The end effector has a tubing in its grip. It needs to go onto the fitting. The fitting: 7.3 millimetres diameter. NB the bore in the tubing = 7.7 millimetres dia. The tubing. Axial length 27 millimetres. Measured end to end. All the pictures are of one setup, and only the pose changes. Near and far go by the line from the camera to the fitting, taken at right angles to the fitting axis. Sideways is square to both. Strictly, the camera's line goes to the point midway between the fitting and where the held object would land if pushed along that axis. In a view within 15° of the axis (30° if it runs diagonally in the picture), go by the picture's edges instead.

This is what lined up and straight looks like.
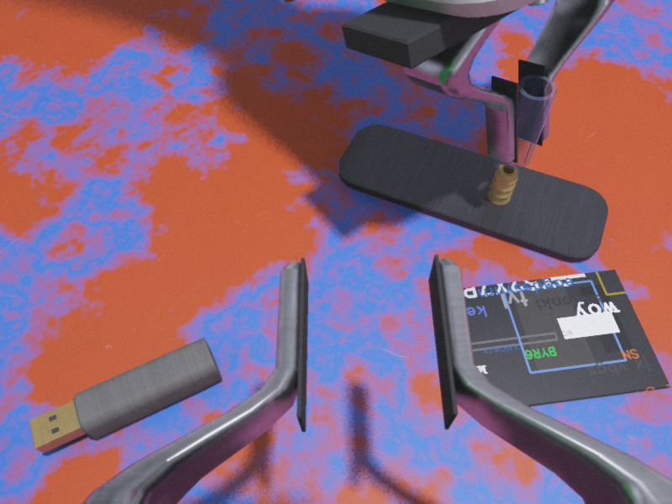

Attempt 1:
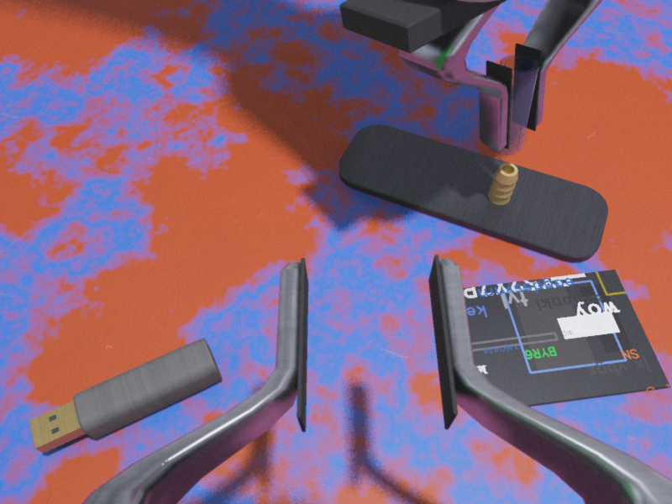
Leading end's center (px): (504, 145)
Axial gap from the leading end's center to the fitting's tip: 7.7 mm

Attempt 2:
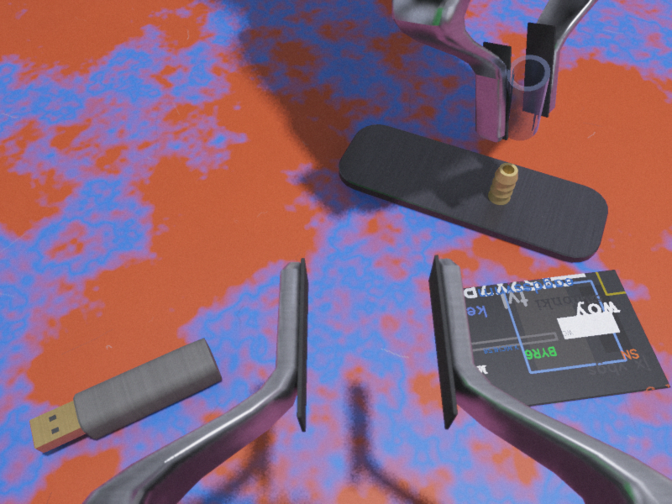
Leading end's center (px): (520, 125)
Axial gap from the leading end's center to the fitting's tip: 15.7 mm

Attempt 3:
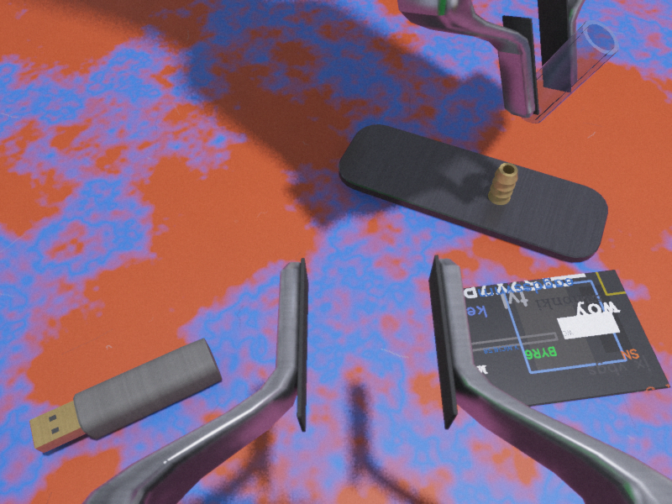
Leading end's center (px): (527, 108)
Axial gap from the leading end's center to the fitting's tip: 26.0 mm

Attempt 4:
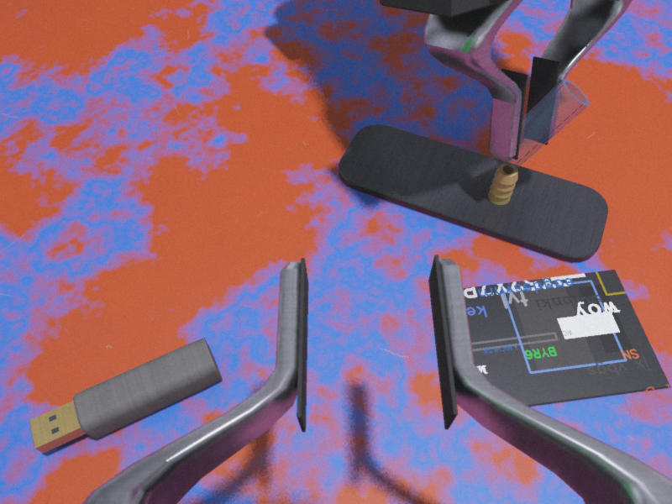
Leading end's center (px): (506, 156)
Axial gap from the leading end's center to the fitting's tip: 4.2 mm

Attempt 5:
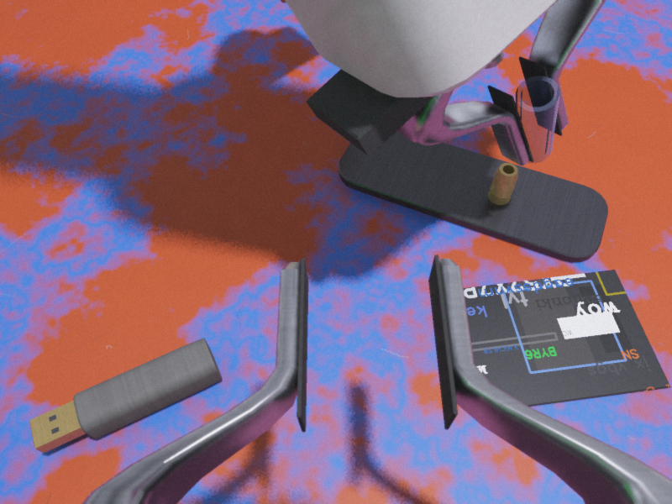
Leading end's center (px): (533, 148)
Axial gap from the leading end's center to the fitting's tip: 14.1 mm

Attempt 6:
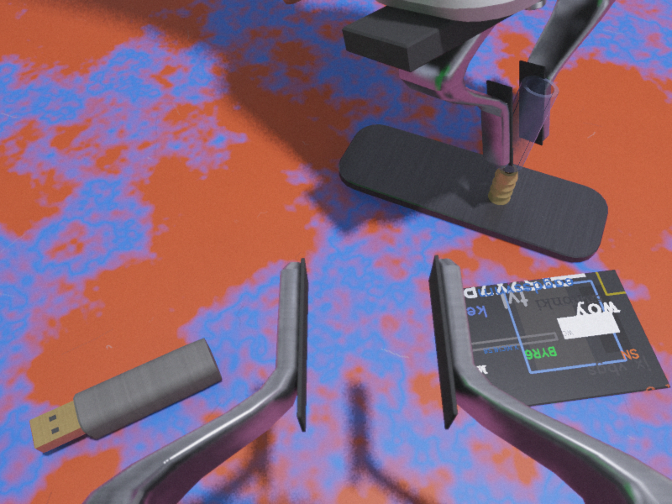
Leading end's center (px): (505, 161)
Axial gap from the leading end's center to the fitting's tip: 3.8 mm

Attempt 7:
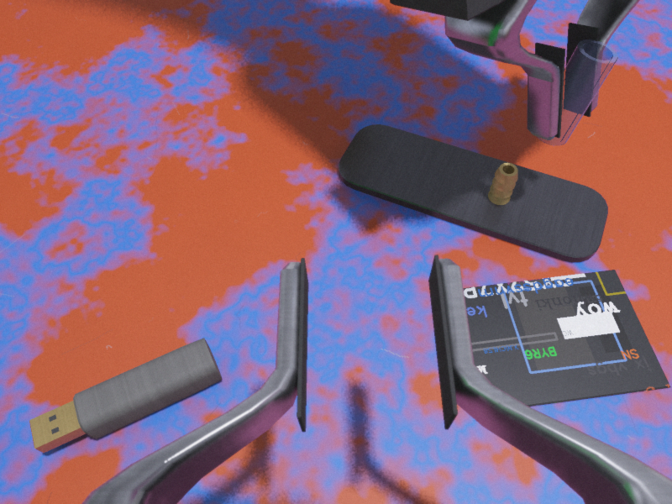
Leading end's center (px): (549, 134)
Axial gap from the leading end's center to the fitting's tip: 16.5 mm
